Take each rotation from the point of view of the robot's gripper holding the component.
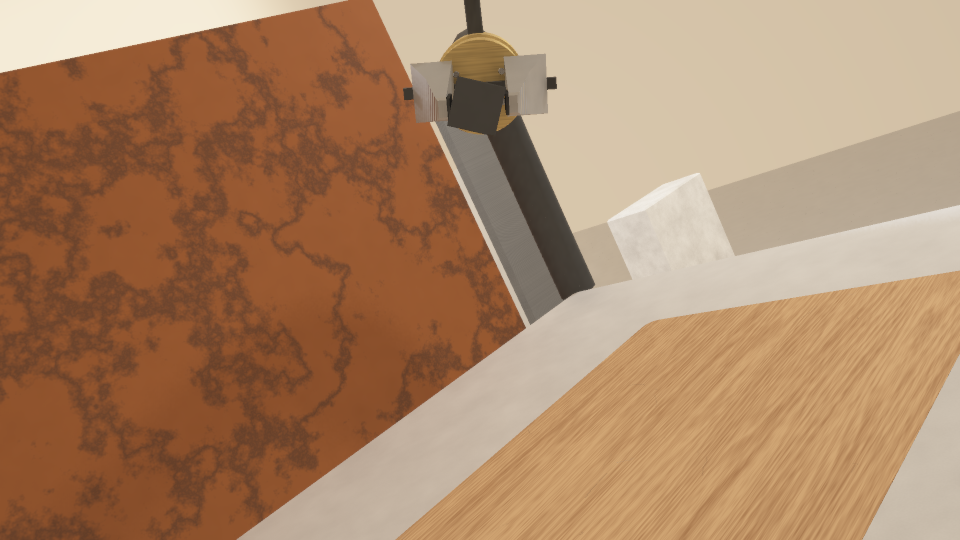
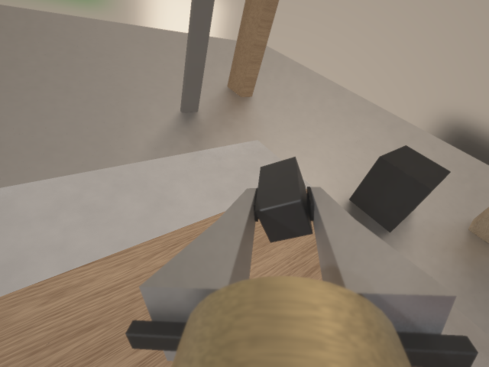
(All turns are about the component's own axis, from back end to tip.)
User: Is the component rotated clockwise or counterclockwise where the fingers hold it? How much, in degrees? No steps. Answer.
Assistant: Counterclockwise, 17°
